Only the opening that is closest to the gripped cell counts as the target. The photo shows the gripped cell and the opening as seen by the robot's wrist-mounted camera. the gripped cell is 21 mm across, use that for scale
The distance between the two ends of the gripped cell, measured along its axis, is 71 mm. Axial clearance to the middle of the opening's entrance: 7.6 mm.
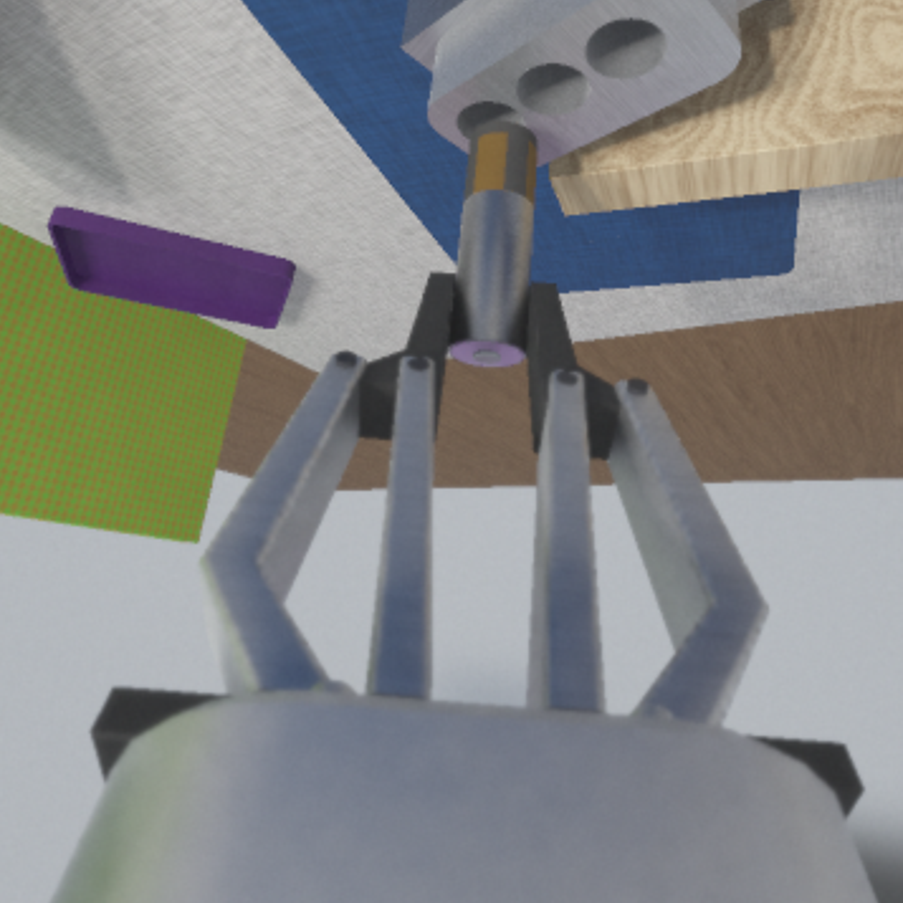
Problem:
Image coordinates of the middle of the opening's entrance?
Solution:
[490, 125]
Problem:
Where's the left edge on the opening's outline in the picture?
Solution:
[456, 121]
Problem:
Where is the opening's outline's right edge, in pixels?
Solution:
[524, 128]
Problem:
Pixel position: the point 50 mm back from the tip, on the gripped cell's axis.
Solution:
[492, 287]
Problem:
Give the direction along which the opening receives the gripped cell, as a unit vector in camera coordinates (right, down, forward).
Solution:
[0.07, -0.91, 0.42]
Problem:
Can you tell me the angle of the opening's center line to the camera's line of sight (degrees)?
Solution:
51.0 degrees
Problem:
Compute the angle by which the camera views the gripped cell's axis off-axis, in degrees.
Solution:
52.2 degrees
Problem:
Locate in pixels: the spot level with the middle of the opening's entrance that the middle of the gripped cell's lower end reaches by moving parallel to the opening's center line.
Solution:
[505, 122]
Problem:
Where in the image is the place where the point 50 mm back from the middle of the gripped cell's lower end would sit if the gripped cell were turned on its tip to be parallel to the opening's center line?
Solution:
[492, 287]
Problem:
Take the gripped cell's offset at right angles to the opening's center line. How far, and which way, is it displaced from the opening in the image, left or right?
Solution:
5 mm right
